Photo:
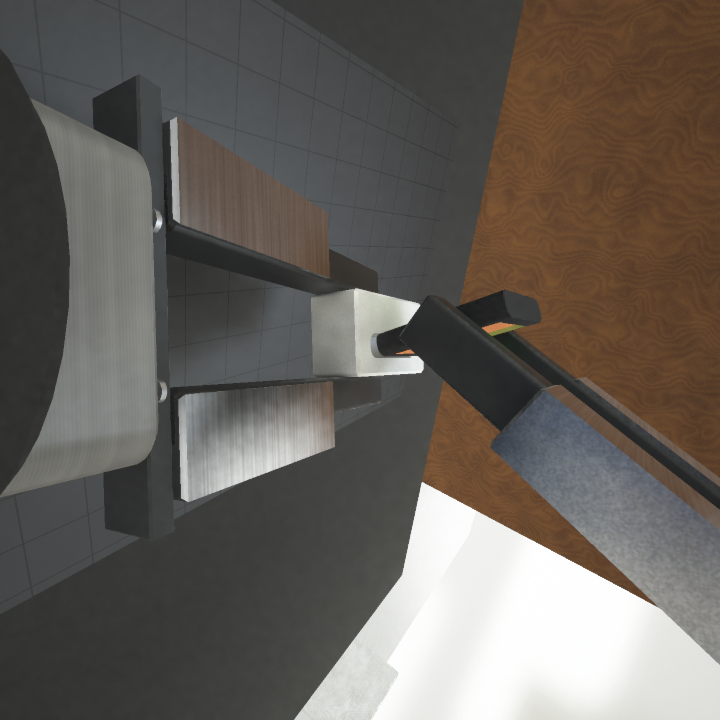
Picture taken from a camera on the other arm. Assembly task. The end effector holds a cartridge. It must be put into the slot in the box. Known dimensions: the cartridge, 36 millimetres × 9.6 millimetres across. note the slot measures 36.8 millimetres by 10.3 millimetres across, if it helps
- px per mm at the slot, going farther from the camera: 1.1

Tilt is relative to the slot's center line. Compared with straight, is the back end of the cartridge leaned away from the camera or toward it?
Toward the camera

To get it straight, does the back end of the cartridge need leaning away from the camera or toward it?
Away from the camera
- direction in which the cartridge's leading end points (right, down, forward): [-0.74, 0.22, 0.64]
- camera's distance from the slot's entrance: 18.1 cm
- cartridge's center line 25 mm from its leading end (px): (454, 329)
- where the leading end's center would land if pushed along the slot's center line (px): (393, 346)
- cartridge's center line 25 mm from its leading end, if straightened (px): (458, 342)

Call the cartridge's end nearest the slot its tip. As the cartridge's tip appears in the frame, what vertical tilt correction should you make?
Tip tilted up

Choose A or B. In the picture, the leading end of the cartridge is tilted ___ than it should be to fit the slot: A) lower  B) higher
A
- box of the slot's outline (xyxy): [370, 332, 413, 358]
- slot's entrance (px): (393, 346)
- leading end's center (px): (402, 345)
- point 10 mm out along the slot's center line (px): (414, 344)
